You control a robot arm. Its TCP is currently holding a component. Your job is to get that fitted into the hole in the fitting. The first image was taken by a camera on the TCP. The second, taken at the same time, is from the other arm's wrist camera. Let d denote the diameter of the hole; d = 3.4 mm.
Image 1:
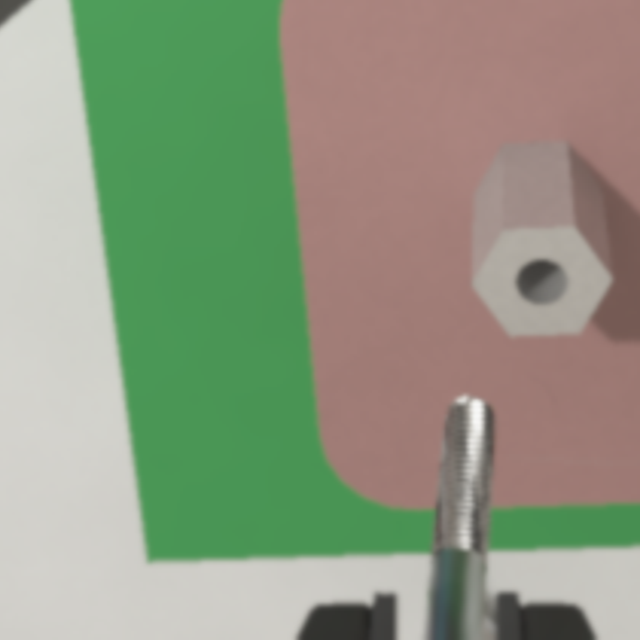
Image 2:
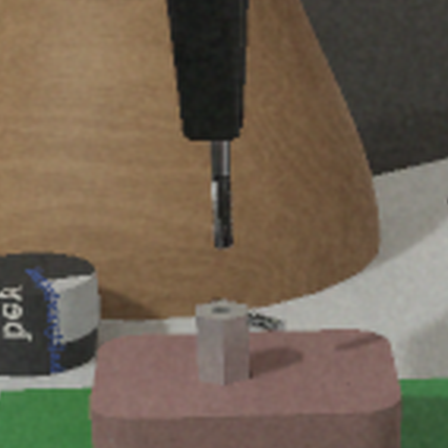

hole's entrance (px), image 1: [542, 282]
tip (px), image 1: [470, 417]
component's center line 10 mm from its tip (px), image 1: [459, 551]
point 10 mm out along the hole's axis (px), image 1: [546, 386]
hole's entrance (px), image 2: [222, 310]
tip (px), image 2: [223, 246]
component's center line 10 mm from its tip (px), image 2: [221, 180]
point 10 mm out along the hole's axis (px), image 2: [219, 247]
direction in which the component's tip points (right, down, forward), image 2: [0.02, 0.88, 0.48]
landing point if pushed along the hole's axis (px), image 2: [226, 319]
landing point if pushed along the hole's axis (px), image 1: [473, 293]
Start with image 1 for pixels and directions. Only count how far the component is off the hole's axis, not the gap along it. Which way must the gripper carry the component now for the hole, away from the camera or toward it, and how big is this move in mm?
Toward the camera, 0.8 mm.
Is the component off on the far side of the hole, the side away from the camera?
Yes
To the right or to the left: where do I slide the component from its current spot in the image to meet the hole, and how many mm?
To the right, 4.4 mm
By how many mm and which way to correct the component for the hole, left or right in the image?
4.4 mm right
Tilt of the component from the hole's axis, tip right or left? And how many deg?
2° right
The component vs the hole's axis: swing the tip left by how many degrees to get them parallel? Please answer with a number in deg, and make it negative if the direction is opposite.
2
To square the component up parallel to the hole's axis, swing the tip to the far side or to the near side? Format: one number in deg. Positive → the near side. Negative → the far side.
0
